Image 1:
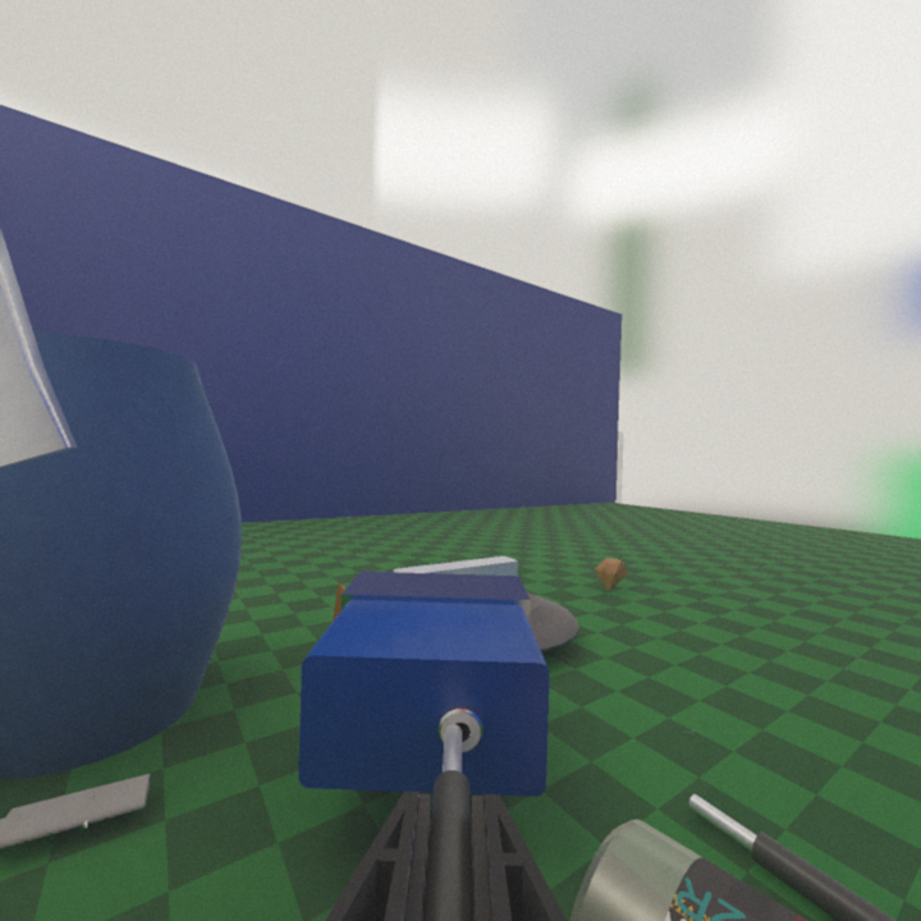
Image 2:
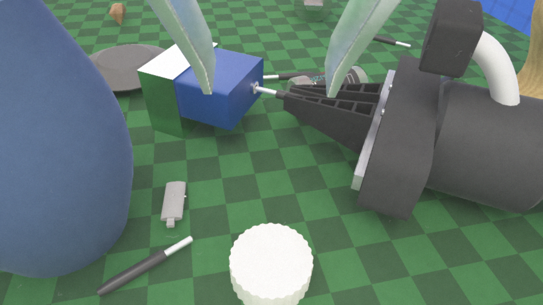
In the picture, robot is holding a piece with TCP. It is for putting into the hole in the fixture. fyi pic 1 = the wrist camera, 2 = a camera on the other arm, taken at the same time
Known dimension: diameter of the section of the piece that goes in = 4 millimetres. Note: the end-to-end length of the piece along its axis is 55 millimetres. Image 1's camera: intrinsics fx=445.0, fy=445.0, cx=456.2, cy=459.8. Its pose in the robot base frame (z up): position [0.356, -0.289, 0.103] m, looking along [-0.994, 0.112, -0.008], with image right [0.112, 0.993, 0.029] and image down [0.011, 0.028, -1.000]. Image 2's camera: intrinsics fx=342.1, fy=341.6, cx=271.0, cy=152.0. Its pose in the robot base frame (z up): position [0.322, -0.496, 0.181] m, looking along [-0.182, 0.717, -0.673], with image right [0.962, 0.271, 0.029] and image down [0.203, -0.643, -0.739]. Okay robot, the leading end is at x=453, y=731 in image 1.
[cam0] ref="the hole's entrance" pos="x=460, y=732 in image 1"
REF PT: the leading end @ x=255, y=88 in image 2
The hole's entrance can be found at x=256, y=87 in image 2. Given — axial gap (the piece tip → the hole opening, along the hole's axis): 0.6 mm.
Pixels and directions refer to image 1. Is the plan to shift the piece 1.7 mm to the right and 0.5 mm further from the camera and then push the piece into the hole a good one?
Yes. It's already straight, so go ahead.
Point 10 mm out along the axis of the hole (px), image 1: x=460, y=760
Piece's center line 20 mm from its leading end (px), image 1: x=451, y=795
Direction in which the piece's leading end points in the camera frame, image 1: [0.01, -0.01, 1.00]
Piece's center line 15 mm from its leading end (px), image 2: x=273, y=92
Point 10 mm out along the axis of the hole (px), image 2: x=267, y=90
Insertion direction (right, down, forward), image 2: [-0.92, -0.28, 0.27]
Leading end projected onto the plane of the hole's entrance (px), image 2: x=255, y=88
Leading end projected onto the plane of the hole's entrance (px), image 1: x=453, y=729
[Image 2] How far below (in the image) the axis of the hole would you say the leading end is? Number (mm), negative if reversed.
0.6
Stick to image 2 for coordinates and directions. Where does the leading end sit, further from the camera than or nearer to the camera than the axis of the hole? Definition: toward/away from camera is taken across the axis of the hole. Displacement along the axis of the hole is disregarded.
Nearer
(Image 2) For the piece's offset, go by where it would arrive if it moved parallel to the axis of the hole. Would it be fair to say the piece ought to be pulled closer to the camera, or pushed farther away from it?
pushed
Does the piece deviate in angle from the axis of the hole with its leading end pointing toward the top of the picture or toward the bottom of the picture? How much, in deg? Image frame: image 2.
0°
